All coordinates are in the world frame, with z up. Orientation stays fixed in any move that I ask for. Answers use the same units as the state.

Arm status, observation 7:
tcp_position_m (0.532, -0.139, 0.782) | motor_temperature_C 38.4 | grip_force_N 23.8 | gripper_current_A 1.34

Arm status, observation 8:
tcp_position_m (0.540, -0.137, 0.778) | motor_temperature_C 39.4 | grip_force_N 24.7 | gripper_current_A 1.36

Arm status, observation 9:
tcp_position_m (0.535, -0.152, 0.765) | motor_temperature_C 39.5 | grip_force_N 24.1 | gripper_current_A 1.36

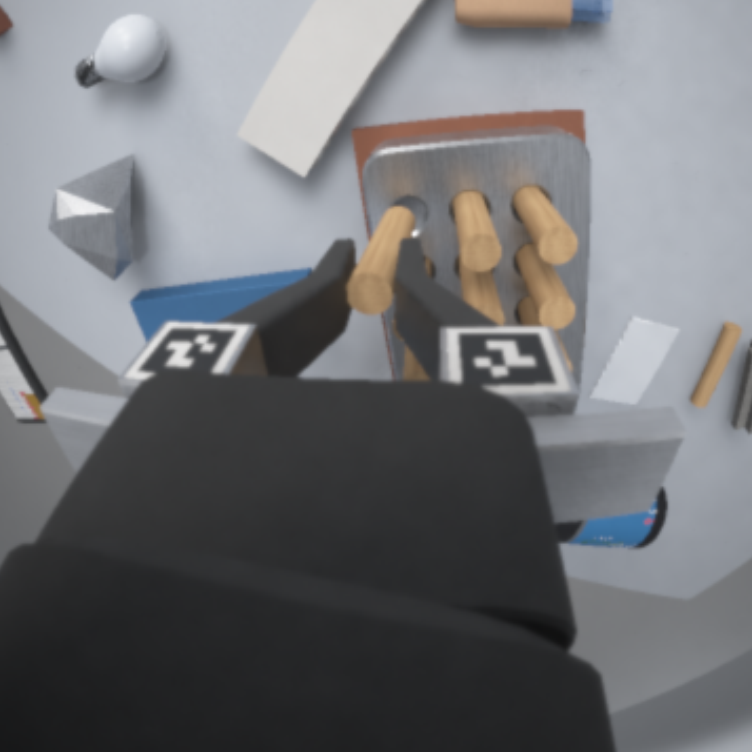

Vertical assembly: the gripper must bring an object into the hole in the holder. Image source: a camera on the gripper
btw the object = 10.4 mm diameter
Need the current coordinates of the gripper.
(0.535, -0.152, 0.765)
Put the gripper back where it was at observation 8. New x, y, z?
(0.540, -0.137, 0.778)
